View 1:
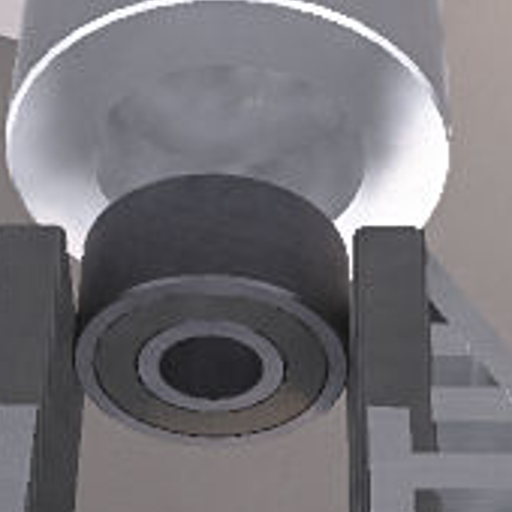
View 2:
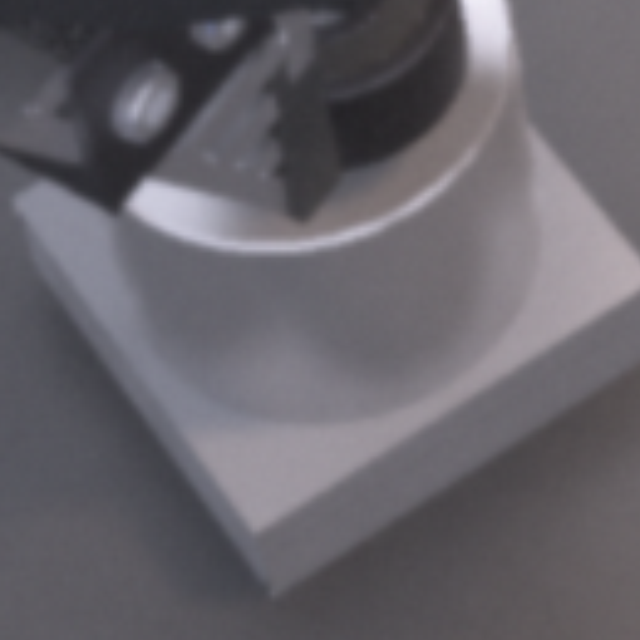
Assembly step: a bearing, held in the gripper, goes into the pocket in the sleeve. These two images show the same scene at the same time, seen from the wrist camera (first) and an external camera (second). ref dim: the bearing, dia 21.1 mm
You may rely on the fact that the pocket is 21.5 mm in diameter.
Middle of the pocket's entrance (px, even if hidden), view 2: (287,53)
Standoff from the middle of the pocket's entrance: 5.6 mm
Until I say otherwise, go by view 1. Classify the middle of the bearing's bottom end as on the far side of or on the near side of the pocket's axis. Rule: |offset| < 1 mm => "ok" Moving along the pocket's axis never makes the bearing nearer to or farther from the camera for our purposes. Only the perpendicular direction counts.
Far side
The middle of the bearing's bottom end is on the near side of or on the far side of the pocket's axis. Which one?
Far side
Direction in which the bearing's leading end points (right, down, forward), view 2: [0.02, 0.56, 0.83]
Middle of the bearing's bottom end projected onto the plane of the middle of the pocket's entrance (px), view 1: (217,213)
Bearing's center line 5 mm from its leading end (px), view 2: (322,18)
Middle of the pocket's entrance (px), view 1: (229,164)
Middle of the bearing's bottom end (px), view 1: (215,265)
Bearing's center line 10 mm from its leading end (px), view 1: (211,365)
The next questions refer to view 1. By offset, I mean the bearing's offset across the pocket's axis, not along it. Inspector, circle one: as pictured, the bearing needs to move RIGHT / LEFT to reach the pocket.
Right
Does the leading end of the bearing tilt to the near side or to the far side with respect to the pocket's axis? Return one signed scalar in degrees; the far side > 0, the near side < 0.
0
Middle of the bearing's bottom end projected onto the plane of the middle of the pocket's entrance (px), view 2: (340,95)
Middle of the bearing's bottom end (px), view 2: (331,55)
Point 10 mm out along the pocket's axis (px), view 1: (226,260)
